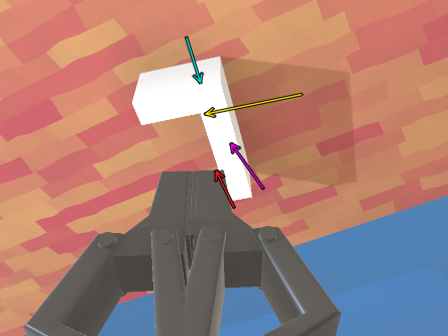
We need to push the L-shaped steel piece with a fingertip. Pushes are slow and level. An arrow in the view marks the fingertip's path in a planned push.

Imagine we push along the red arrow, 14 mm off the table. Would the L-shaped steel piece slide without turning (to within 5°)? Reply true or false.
true
